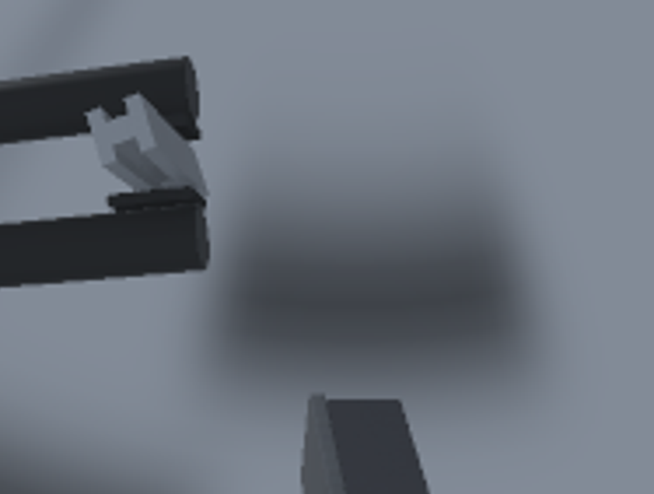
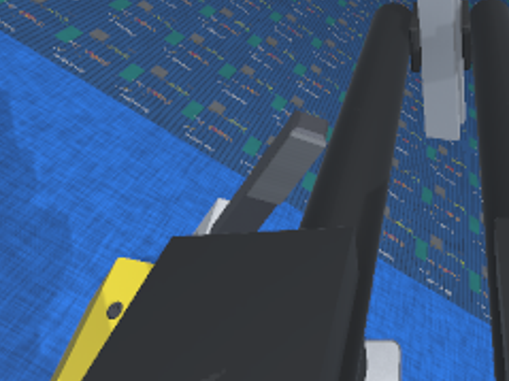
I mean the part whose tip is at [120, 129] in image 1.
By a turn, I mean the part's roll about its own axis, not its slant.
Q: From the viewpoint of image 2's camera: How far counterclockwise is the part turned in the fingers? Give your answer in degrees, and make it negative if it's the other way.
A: -14
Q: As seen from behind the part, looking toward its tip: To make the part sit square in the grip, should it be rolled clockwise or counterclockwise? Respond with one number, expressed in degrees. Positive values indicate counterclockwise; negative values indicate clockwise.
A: 14
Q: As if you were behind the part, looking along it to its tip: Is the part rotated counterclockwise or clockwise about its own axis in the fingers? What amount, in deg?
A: 14° clockwise
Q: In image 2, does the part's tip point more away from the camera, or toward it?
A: away
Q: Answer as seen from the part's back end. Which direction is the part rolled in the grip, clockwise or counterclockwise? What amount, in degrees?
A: 14° clockwise
